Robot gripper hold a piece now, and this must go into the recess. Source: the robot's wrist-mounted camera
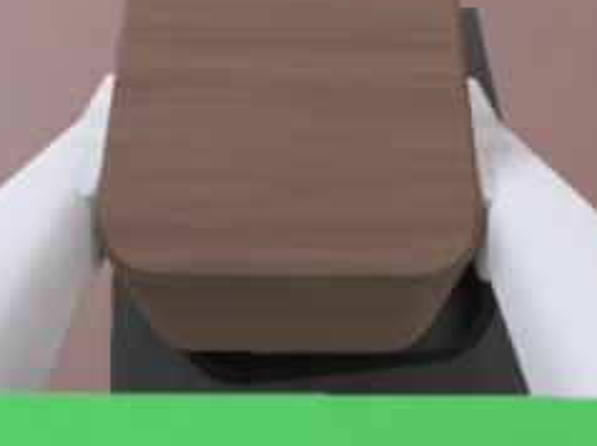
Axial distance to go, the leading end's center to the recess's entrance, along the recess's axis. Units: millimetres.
Can't tell exactly from nearly end-on: probably 0 to 5 mm. A side view would settle it.
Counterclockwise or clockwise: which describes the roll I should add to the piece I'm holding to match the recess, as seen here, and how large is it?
Counterclockwise, 6°.
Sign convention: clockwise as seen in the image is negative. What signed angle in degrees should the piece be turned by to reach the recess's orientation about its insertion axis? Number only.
6
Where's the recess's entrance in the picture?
(325, 198)
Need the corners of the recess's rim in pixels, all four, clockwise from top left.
(178, 77), (439, 52), (497, 341), (184, 377)
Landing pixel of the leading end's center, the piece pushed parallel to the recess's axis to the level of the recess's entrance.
(291, 202)
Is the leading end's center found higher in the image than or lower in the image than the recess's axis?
Lower
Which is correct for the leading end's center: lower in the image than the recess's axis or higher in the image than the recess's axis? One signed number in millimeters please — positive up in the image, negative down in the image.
-0.6
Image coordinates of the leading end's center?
(291, 200)
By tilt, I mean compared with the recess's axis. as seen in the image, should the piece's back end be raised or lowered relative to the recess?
it should be lowered.
